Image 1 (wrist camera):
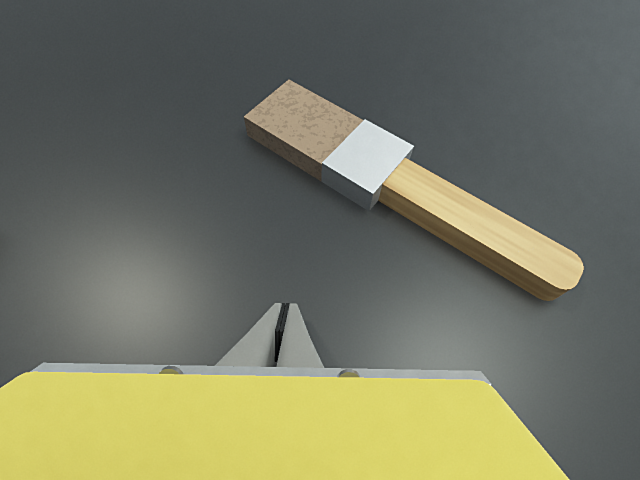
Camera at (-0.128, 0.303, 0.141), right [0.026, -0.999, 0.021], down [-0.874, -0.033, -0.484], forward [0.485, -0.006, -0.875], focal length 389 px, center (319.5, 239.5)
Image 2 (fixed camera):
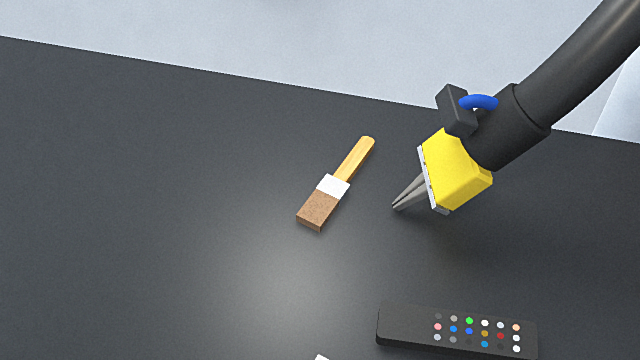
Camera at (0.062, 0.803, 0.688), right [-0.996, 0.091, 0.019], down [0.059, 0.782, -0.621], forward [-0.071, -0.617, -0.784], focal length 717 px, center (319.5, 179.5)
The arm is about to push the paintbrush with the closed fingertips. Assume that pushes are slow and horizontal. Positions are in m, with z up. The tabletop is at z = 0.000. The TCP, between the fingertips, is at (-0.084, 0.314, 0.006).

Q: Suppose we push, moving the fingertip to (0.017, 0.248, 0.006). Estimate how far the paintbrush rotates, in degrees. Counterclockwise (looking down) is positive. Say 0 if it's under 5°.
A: 42

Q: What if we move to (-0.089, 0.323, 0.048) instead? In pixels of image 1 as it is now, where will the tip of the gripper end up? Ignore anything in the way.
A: (240, 282)

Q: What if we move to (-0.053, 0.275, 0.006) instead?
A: (388, 242)

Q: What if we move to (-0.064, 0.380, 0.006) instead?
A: (115, 257)

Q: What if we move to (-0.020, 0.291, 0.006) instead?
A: (348, 175)

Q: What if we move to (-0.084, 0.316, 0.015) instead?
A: (276, 307)
